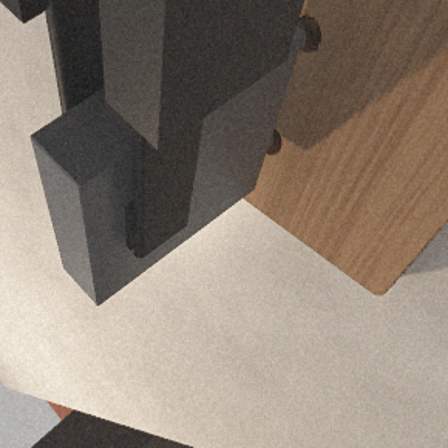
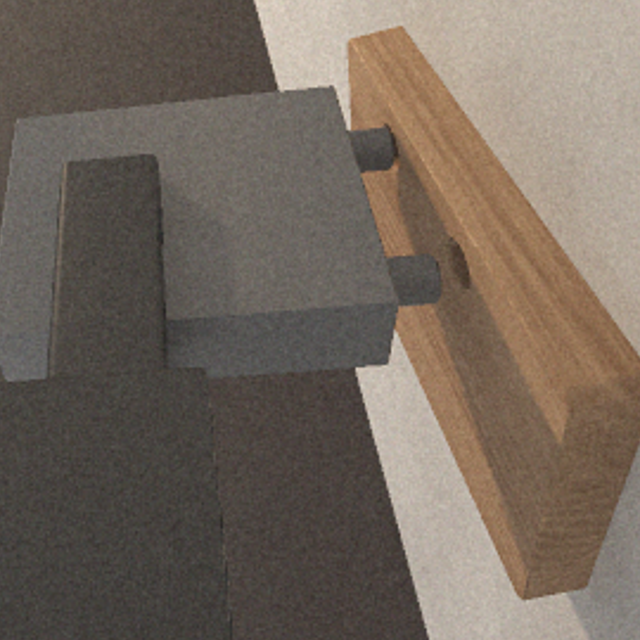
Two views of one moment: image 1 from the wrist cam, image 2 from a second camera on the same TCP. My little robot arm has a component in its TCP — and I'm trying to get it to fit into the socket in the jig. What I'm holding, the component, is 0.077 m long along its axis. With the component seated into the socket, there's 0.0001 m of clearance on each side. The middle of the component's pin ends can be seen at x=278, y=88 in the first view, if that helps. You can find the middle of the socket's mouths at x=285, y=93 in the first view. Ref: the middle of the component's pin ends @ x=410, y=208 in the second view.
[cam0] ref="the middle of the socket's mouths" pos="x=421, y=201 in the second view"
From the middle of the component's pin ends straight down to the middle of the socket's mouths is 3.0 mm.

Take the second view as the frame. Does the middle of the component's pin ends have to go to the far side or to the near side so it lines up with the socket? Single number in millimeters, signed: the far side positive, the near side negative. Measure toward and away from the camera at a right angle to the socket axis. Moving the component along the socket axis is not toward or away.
+2.6
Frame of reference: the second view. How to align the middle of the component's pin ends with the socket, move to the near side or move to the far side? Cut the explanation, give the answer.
Far side
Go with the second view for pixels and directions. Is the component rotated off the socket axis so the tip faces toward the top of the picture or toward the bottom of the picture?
Down
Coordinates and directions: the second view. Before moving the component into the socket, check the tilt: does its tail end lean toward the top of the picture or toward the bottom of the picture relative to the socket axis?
Up
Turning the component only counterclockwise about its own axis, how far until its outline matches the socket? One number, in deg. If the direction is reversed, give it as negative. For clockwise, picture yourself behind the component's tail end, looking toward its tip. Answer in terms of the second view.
+2
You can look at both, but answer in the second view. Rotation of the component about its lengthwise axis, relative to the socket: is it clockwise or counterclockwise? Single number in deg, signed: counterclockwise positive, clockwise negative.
-2
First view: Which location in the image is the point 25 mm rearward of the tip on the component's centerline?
x=214, y=133
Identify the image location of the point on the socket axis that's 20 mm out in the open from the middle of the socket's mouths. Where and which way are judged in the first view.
x=242, y=125
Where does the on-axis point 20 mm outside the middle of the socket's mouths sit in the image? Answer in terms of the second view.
x=318, y=225
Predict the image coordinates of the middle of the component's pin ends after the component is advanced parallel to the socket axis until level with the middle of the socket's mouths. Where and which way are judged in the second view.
x=426, y=204
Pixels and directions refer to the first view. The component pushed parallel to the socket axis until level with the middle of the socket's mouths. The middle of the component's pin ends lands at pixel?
x=284, y=83
